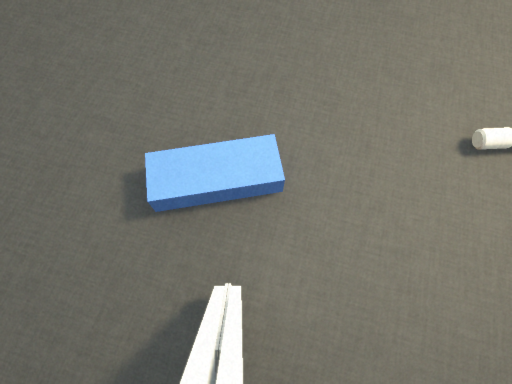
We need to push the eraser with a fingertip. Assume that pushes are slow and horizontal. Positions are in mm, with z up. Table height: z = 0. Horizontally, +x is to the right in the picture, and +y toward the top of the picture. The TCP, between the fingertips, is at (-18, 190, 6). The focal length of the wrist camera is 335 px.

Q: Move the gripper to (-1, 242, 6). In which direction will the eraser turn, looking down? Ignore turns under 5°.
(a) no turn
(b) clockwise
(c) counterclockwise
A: c
